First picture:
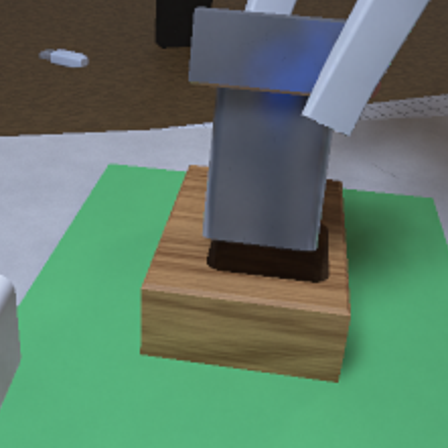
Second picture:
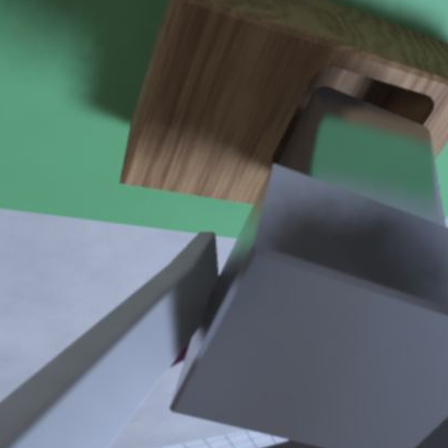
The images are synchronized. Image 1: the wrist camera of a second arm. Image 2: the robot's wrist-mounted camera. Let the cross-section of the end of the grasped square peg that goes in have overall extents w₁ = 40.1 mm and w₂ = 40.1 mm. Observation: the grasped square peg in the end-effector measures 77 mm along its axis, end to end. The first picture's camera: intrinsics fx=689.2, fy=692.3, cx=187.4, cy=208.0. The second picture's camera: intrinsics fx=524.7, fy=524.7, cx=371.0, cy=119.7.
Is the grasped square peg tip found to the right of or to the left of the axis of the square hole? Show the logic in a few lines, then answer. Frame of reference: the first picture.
Tip at [260, 231], square hole at [269, 244]
Gap along the axis ≈ 5.2 mm
Pushed straight in, it lands at [258, 243]
Its miss has a component of 11.0 px to the left
Scale that way ≈ 2.69 px/mm
Offset = 11.0 / 2.69 = 4.1 mm
So: Left
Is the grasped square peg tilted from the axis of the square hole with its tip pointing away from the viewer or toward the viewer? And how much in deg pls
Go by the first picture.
Toward, 15°
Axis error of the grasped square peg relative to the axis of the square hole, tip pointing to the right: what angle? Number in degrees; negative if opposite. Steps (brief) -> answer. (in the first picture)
Tip at [260, 231]
50 mm back along its center line: [276, 95]
If it were straight, that would be at [273, 103]
The difference has a component of 2.0 px to the right
At about 2.91 px/mm, that's 2.0 / 2.91 = 0.7 mm
Its rear end leans asin(0.7 / 50) = 1° that way, so its tip points to the left
So: -1
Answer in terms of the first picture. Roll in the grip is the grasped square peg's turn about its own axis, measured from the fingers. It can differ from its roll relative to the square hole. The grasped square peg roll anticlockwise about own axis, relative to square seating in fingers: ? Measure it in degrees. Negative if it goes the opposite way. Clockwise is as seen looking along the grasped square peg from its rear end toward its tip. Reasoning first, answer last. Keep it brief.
Across its tip, its midline runs from [208, 225] to [312, 237]
Square in the fingers, that would run from [211, 231] to [306, 231]
So it's rolled about 26° clockwise
So: -26
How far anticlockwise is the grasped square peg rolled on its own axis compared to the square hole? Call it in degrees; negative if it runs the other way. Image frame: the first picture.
1
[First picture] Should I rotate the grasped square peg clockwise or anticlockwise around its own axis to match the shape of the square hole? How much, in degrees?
Clockwise, 1°
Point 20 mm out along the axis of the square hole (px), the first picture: [275, 197]
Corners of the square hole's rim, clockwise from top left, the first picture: [219, 210], [328, 222], [329, 284], [203, 269]
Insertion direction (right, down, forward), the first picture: [-0.04, 0.88, 0.48]
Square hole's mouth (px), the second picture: [353, 133]
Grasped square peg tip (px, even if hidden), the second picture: [351, 153]
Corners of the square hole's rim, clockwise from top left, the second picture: [319, 62], [441, 99], [379, 189], [266, 167]
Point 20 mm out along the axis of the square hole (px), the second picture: [366, 176]
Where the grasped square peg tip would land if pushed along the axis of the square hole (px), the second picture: [348, 142]
